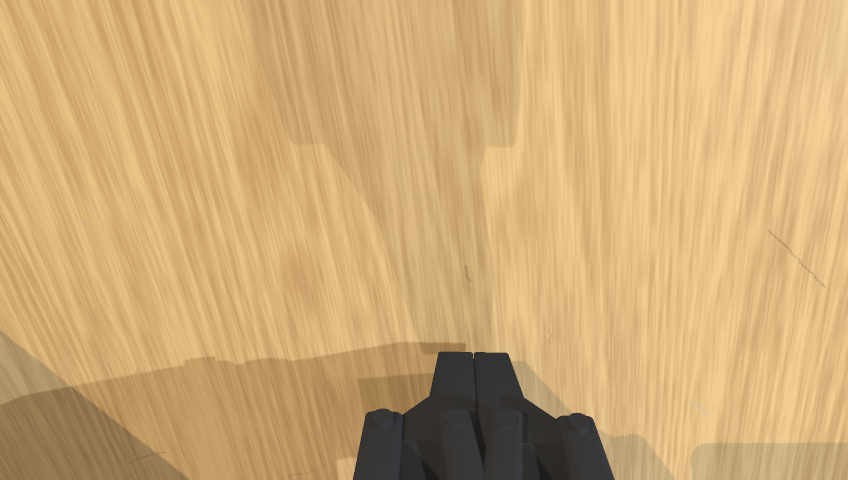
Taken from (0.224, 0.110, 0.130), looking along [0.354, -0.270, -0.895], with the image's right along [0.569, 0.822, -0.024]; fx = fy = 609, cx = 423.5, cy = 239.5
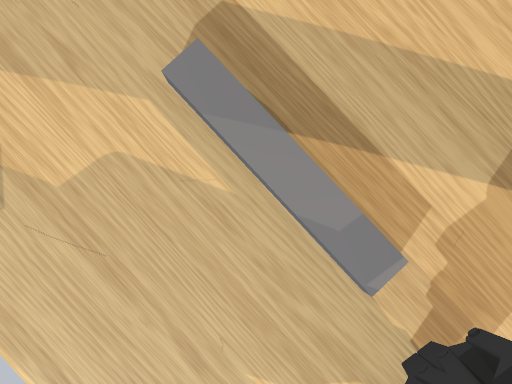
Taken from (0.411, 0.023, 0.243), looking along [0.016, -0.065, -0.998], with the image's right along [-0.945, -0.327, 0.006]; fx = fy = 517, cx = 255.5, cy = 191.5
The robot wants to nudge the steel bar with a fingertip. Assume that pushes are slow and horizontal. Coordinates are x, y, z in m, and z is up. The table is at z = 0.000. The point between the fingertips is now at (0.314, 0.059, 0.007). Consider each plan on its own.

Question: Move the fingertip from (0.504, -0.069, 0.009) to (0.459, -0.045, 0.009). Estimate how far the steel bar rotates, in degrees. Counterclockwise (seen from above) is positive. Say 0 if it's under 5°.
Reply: 0

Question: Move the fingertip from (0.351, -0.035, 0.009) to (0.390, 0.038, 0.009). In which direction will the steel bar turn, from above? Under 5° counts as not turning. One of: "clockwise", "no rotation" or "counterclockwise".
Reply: clockwise

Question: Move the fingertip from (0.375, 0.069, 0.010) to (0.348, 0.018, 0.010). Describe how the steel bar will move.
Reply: It slides, and turns counterclockwise by about 20° (seen from above).

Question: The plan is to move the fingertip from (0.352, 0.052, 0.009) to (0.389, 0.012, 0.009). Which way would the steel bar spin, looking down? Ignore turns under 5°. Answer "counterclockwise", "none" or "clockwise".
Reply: counterclockwise

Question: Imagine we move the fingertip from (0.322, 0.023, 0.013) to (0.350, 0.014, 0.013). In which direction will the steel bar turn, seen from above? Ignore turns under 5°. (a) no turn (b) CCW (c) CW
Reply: a

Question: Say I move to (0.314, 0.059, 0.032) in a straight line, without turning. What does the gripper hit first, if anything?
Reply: Nothing

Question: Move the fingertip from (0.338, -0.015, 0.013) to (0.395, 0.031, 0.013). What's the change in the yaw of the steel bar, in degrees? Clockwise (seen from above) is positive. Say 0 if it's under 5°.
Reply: 39

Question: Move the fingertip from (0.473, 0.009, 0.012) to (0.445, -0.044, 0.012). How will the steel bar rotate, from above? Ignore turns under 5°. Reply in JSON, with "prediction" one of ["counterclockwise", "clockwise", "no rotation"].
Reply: {"prediction": "clockwise"}

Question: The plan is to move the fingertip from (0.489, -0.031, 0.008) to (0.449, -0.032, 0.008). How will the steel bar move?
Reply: It slides, and turns clockwise by about 10° (seen from above).

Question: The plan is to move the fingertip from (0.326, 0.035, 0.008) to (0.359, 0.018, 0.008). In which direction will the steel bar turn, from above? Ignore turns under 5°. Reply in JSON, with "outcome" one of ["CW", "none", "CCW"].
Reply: {"outcome": "none"}

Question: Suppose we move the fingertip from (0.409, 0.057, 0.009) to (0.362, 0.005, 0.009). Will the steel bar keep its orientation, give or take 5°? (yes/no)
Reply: no

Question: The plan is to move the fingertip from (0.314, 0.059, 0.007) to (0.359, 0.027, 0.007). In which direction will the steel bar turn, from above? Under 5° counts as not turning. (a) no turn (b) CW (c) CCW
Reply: a
